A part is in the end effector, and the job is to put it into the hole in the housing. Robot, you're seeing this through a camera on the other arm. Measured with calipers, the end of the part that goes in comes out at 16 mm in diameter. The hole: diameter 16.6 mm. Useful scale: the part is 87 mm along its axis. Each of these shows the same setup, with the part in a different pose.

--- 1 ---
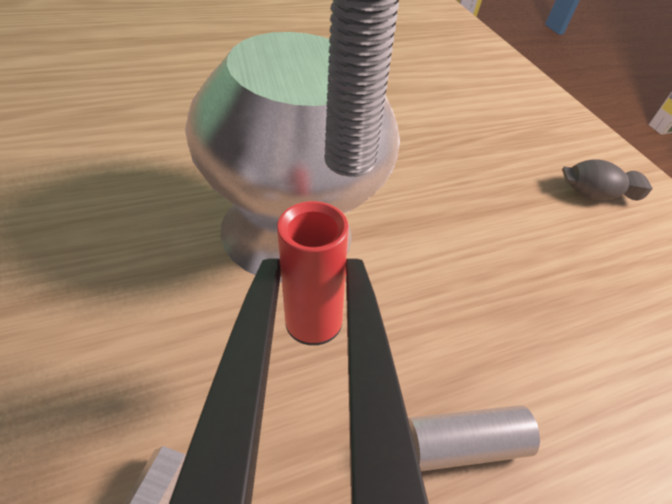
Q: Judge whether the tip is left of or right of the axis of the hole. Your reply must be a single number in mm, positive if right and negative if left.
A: 11.1
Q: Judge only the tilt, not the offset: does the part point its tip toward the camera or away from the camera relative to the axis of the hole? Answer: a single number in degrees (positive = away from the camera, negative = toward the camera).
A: 2.7
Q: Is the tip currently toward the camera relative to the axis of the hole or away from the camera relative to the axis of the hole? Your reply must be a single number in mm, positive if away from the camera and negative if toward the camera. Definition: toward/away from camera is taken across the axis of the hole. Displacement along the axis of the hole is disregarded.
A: 5.5
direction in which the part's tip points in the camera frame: [-0.05, 0.64, 0.77]

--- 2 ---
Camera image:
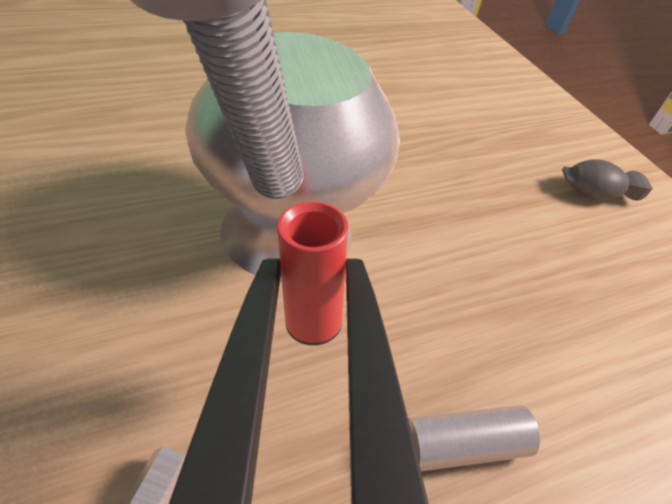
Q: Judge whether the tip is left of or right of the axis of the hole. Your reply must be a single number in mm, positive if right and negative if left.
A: -10.2
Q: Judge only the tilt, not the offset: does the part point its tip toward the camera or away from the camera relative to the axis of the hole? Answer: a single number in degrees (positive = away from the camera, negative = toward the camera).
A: 20.7
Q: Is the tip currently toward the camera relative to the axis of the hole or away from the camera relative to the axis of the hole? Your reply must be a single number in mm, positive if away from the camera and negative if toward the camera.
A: 3.2
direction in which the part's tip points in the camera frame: [0.05, 0.36, 0.93]

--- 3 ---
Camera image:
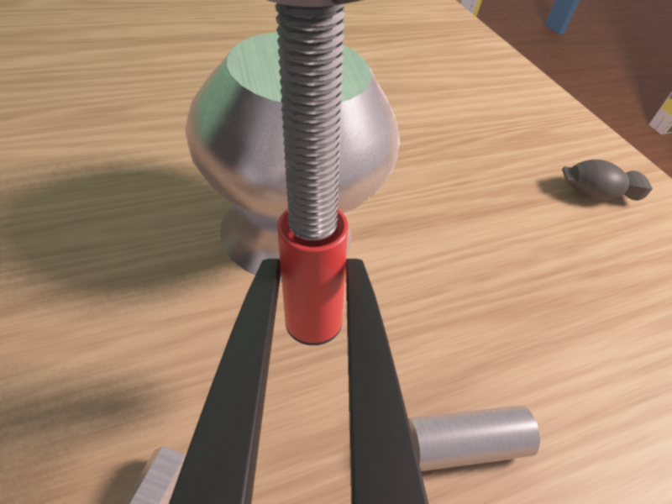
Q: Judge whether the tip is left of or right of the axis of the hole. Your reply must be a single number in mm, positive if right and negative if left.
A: 0.0
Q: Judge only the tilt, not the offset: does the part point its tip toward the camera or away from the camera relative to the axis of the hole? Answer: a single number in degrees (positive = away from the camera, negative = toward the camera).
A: 0.0
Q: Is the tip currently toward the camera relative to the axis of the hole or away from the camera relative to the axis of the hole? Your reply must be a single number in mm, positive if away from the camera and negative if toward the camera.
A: 0.0
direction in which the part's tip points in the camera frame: [-0.03, 0.67, 0.74]
